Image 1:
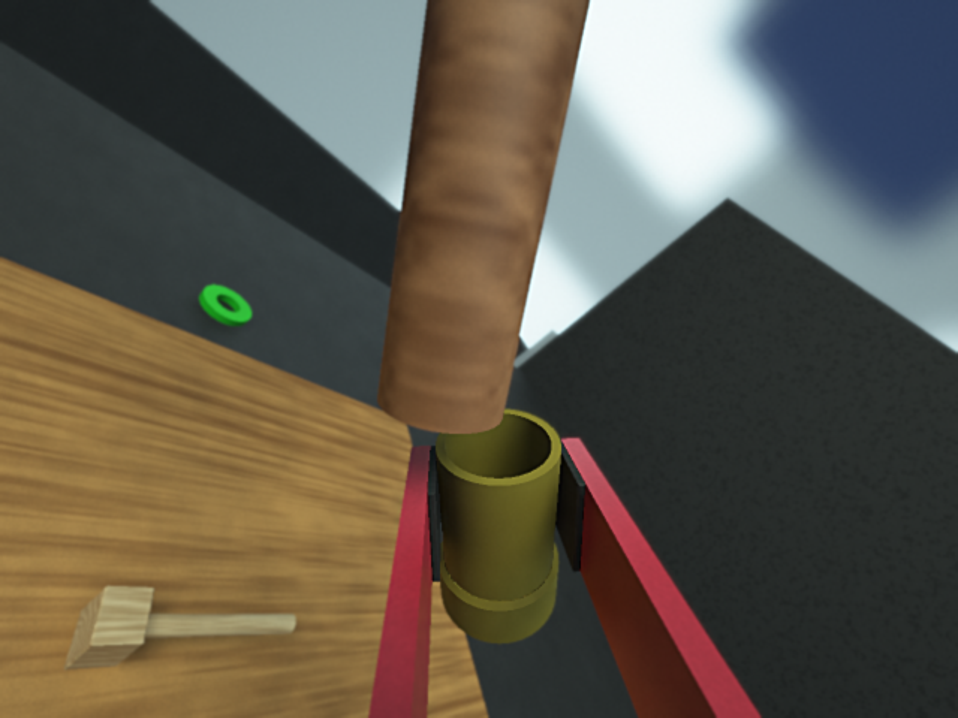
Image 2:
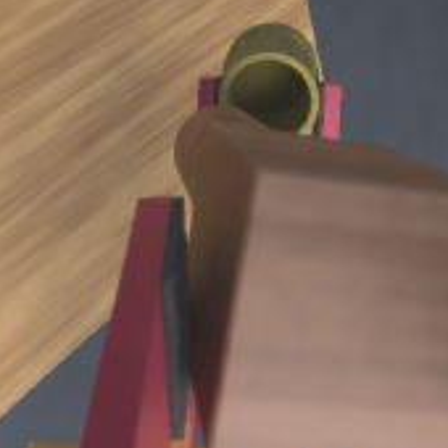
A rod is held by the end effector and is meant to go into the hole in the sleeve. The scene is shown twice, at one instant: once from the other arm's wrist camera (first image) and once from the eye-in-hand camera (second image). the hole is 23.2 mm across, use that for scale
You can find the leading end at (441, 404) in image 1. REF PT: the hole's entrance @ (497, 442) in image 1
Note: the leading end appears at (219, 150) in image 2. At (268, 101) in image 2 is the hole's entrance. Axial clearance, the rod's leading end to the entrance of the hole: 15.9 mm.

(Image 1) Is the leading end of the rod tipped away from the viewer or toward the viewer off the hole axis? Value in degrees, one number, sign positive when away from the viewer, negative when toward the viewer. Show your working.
If it were straight, the rod would be seen about 59° from end-on
It's seen about 68° from end-on
Its tail end leans 68 - 59 = 9° away from the viewer, so its leading end points toward the viewer
Final answer: -9

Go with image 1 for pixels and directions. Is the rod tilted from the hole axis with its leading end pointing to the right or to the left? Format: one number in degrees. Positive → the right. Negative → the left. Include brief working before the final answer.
Leading end at (441, 404)
50 mm back along its center line: (493, 96)
If it were straight, that would be at (418, 74)
The difference has a component of 72.7 px to the right
At about 7.18 px/mm, that's 72.7 / 7.18 = 10.1 mm
Its tail end leans asin(10.1 / 50) = 12° that way, so its leading end points to the left
Final answer: -12

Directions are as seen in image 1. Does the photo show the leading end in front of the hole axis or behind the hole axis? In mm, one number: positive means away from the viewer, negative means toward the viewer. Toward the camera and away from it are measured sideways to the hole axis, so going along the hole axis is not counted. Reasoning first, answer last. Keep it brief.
Image 1: leading end at (441, 404), hole at (497, 442)
Image 2: leading end at (219, 150), hole at (268, 101)
Let g be the gap along the axis, d the offset away from image 1's camera, and s the offset to the right in image 1
s ≈ -10.9 mm
In image 1 it looks 6.6 mm out along the axis: 0.8 g + 0.6 d + 0.04 s = 6.6
In image 2 it looks 12.9 mm out along the axis: 0.24 g - 0.97 d + 0.03 s = 12.9
Solving: g = 16.0 mm, d = -9.7 mm
Final answer: -9.7
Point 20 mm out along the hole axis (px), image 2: (267, 122)
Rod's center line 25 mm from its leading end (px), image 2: (235, 169)
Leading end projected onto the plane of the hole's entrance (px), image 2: (224, 132)
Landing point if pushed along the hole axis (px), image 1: (445, 473)

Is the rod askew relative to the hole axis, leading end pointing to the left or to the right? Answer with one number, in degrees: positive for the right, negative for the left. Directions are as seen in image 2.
-11
